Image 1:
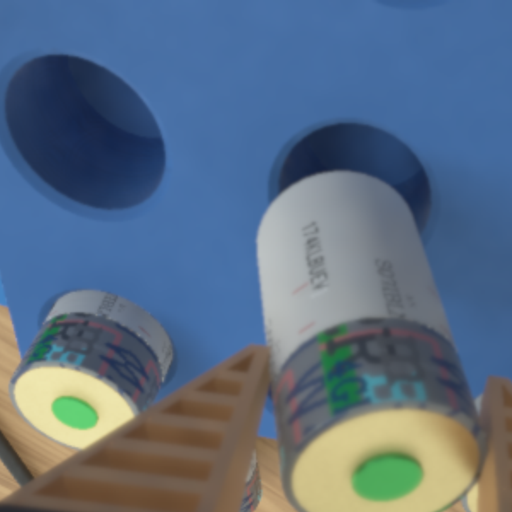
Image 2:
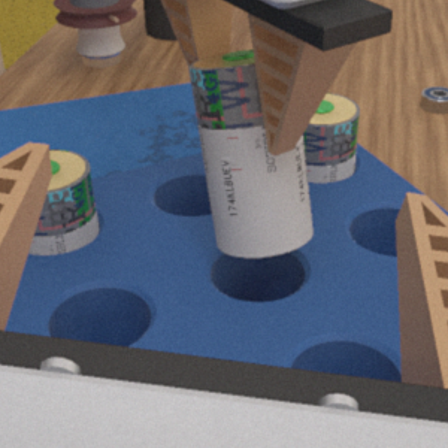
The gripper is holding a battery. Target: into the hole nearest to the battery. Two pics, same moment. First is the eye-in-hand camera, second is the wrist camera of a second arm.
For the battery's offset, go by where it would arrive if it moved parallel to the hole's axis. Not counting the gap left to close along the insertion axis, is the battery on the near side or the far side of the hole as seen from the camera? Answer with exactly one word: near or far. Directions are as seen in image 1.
far
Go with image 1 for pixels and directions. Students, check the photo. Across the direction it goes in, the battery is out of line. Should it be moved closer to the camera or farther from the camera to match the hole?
Closer
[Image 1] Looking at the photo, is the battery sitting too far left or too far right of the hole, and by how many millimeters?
Too far left, 1 mm
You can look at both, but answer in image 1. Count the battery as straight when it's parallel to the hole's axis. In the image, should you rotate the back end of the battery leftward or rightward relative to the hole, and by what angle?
Leftward, 15°
